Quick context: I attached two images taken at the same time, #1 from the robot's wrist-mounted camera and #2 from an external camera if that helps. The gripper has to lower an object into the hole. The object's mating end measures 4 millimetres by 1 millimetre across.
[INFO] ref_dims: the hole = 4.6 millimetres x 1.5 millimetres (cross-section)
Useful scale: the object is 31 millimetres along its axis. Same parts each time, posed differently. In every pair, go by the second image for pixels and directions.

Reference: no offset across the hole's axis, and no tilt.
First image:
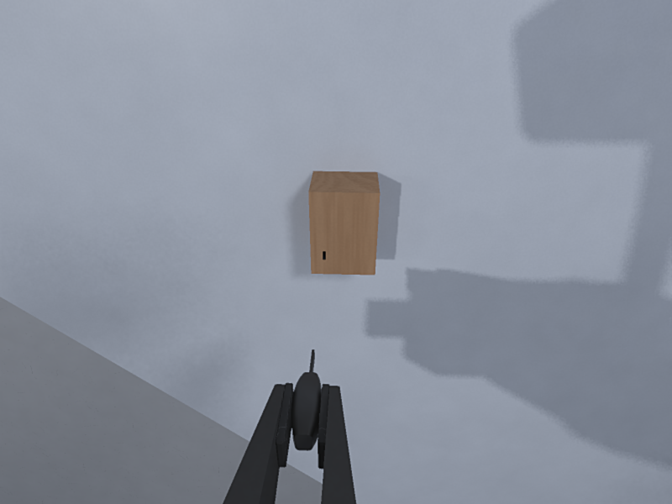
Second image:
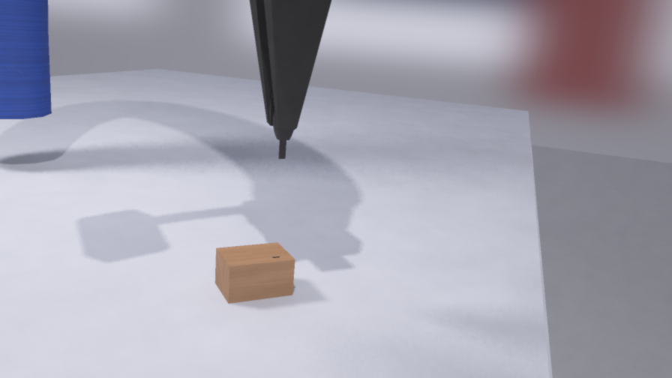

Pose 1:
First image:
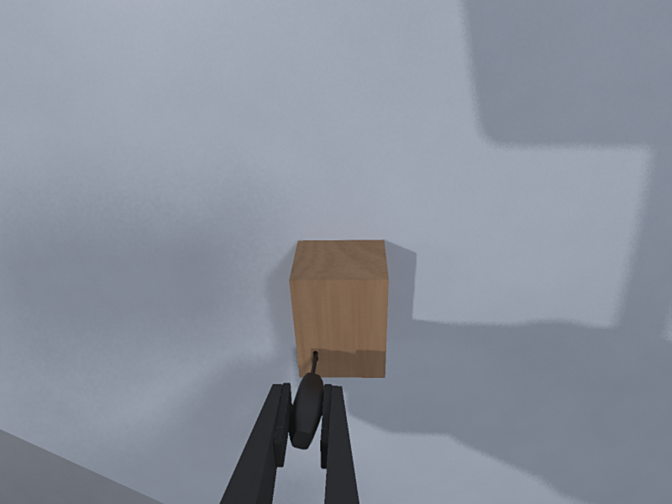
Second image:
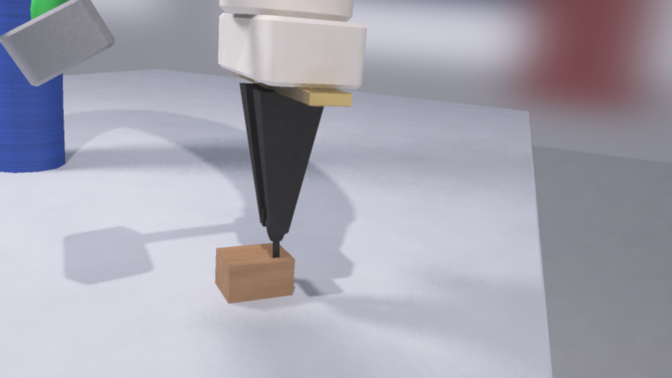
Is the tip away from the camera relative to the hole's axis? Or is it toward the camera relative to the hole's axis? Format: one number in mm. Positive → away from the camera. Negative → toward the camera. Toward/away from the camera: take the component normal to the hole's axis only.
0

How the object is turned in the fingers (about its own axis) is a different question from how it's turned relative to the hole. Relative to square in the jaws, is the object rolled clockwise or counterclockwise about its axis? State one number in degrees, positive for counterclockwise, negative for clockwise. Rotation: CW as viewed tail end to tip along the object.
-16

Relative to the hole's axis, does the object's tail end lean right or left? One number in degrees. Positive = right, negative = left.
-3

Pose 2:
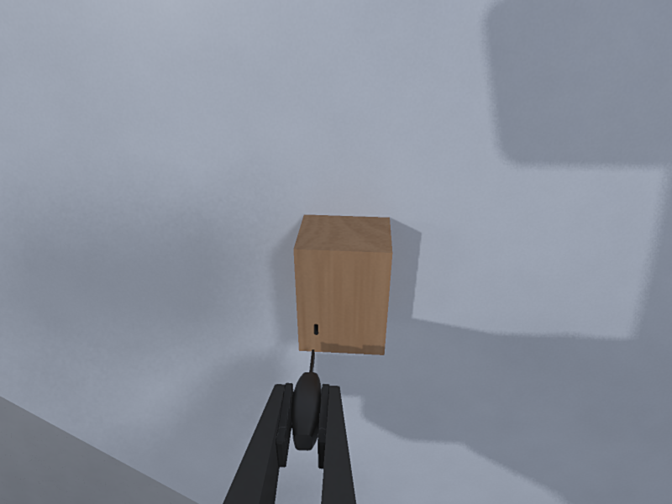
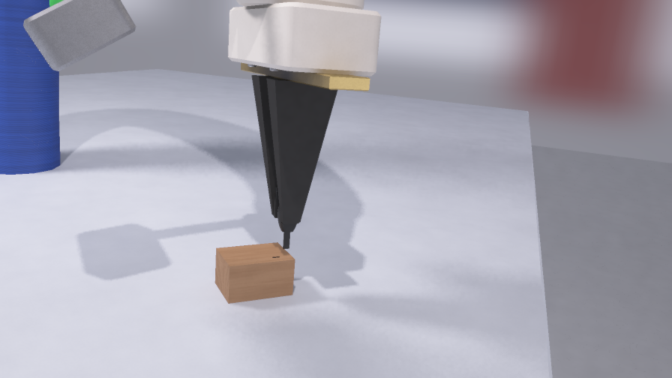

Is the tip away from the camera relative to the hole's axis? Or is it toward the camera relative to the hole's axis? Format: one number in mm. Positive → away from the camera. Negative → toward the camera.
2

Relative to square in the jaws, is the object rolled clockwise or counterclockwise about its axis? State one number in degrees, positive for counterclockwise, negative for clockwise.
0

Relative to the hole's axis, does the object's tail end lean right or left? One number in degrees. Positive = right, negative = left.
0

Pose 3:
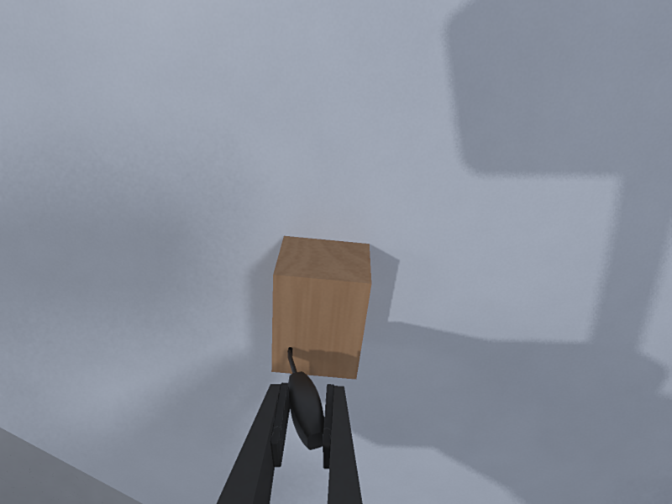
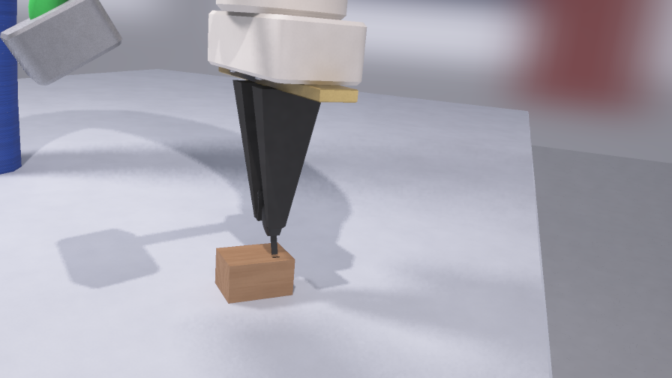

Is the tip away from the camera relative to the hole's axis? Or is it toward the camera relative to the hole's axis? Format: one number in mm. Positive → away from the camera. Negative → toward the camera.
-1

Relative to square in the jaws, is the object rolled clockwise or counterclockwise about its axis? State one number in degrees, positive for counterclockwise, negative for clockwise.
0

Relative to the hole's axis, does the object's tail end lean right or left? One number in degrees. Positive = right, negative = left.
-7

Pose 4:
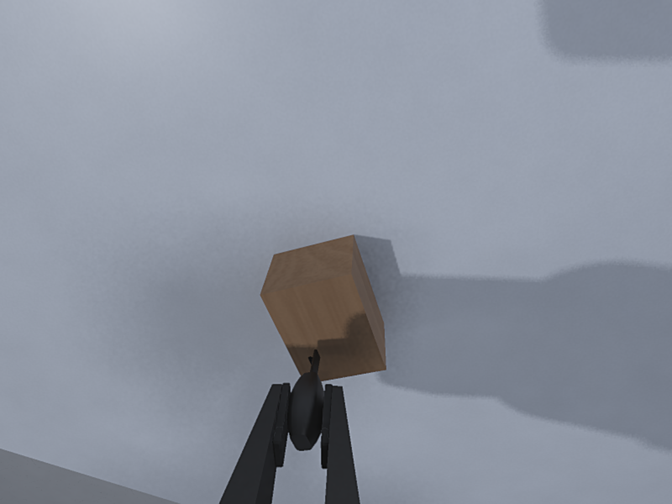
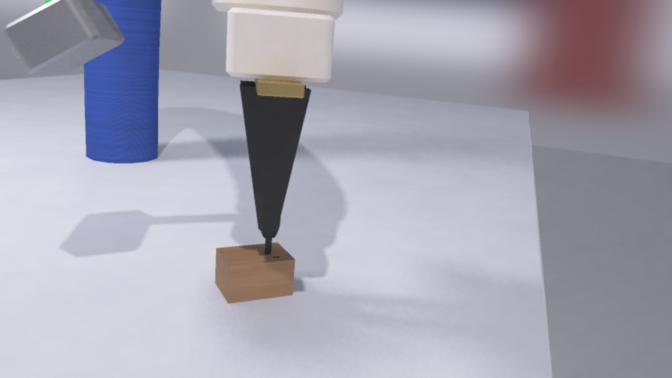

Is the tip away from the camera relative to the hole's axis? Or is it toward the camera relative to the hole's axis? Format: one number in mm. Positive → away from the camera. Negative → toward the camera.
2

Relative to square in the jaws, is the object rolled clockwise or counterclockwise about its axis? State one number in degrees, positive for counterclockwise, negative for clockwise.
18

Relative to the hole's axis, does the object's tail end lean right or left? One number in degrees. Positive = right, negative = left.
0

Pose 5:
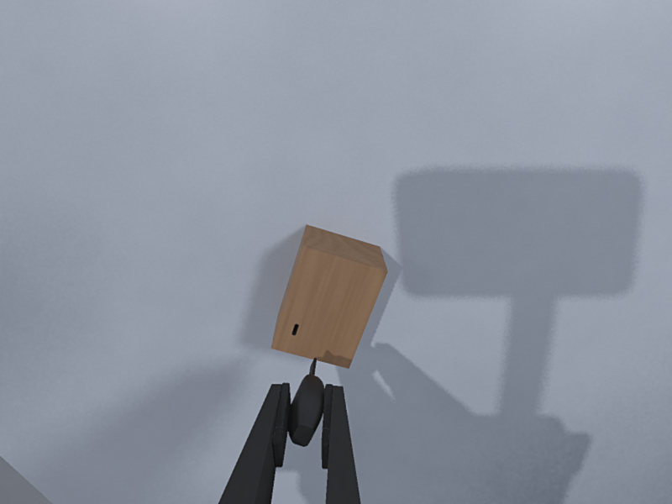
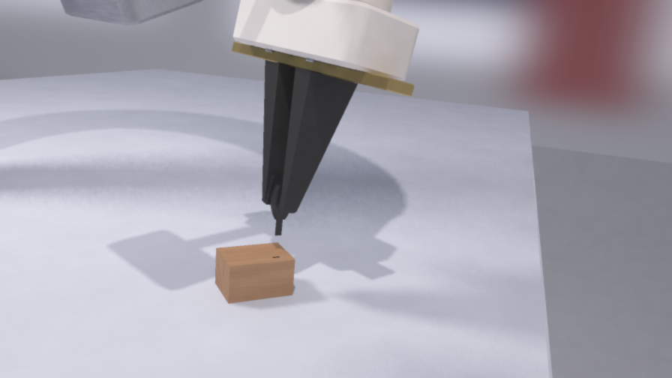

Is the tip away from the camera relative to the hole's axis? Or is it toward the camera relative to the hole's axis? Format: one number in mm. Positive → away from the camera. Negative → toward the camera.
8

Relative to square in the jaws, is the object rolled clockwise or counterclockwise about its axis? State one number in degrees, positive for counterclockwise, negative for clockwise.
-22

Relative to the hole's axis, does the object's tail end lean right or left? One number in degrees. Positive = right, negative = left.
2
